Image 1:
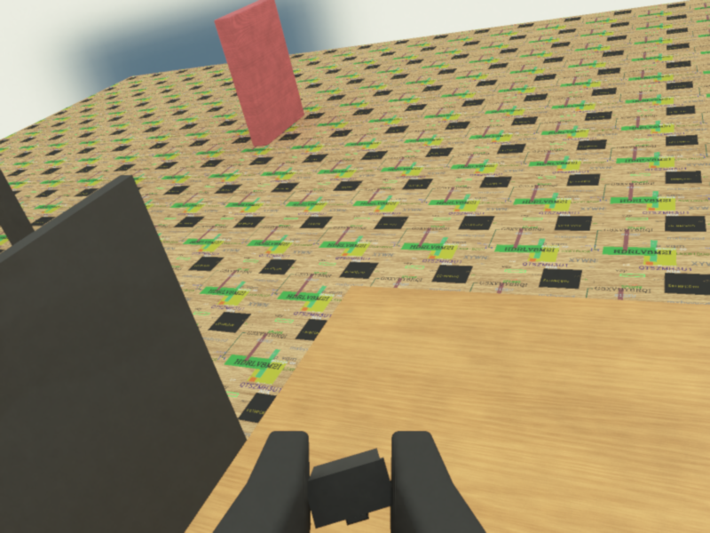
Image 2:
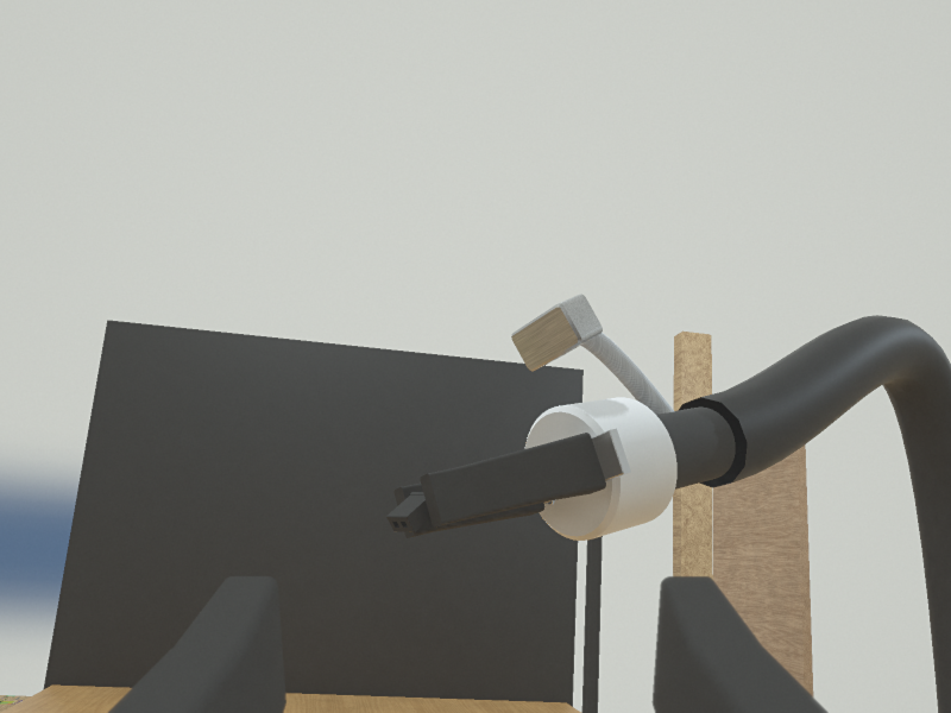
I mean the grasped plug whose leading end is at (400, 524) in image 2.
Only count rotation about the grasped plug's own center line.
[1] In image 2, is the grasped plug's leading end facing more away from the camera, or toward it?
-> Toward
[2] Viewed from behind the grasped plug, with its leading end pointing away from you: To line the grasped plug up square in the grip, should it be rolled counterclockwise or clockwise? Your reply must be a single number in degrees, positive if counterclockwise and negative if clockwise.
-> -16.0
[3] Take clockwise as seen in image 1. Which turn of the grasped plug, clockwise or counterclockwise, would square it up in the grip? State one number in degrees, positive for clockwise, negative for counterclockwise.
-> 16.0
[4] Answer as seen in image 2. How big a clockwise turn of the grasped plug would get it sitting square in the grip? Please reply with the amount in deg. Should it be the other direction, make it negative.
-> -16.0
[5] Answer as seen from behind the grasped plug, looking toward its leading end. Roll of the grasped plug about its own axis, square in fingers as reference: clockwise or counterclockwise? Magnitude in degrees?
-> 16.0° counterclockwise
